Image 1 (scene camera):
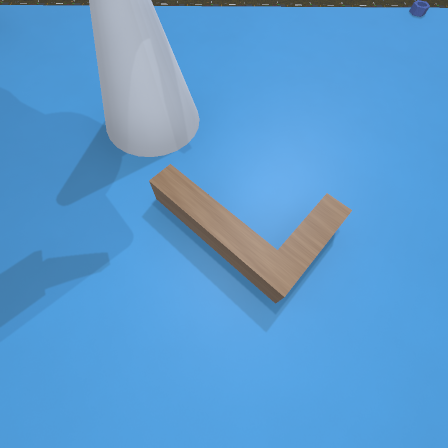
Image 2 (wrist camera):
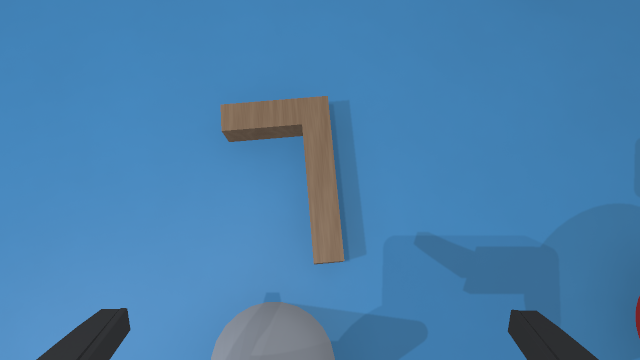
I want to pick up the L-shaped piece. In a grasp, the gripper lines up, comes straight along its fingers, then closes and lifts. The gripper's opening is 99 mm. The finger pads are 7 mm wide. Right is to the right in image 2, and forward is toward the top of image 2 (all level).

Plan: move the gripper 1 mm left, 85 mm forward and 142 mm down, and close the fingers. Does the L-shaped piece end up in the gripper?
Yes.
